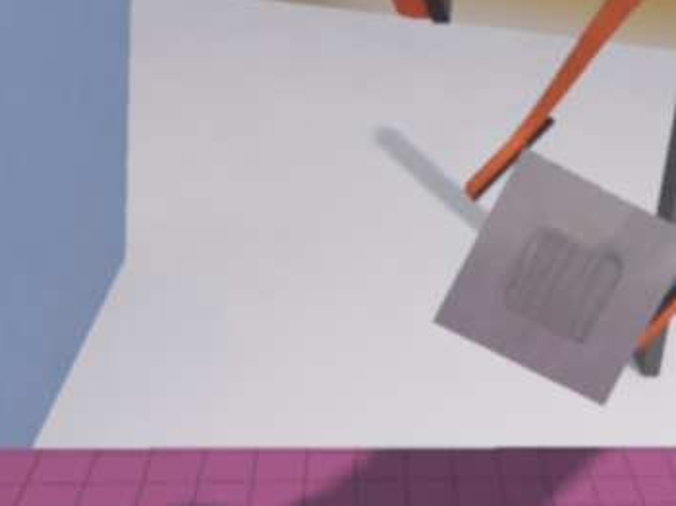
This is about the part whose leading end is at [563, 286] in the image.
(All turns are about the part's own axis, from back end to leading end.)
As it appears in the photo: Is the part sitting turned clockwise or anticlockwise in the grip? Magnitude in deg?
anticlockwise, 17.2°
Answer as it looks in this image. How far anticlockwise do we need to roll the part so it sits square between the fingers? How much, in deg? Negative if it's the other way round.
-17.2
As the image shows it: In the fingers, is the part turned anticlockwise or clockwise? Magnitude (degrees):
anticlockwise, 17.2°
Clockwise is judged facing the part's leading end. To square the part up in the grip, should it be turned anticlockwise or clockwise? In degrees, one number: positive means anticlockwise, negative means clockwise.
-17.2
